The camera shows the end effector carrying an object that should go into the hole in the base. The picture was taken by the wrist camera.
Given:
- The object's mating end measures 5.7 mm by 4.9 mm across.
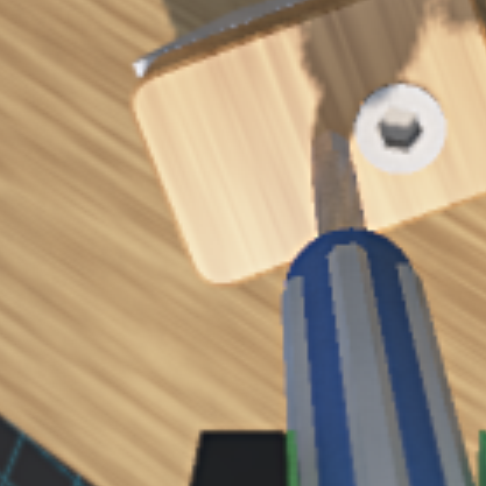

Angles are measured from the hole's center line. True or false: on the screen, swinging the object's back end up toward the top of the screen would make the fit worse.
False

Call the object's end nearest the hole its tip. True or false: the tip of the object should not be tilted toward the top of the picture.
True

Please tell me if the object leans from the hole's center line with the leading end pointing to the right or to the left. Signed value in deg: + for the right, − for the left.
-3

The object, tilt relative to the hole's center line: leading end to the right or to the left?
left

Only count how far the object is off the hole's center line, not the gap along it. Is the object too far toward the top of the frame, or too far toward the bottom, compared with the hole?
Too far toward the bottom

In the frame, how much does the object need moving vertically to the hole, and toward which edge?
2.5 mm, toward the top edge

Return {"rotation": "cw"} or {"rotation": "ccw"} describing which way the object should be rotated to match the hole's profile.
{"rotation": "ccw"}
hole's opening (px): [400, 129]
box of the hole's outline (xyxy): [379, 108, 421, 149]
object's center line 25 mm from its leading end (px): [338, 208]
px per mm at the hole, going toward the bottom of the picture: 7.4

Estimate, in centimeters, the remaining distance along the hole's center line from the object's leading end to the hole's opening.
Hard to tell when looking along the axis: roughly 0.00 to 2.30 cm. A look from the side would settle it.
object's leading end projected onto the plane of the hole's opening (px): [329, 147]
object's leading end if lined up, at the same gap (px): [400, 131]
